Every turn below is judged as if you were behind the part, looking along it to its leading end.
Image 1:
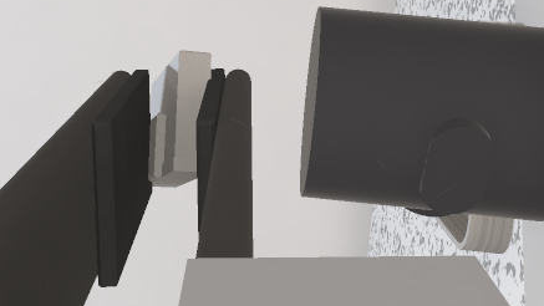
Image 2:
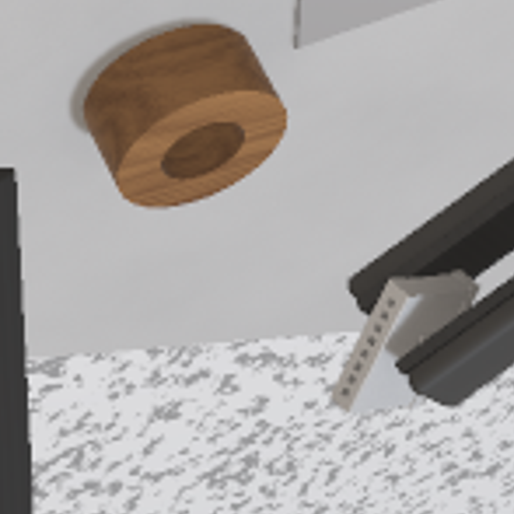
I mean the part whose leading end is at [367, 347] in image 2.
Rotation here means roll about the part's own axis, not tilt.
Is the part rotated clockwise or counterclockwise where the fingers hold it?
clockwise

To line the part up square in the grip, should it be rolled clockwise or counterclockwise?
counterclockwise

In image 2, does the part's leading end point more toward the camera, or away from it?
toward
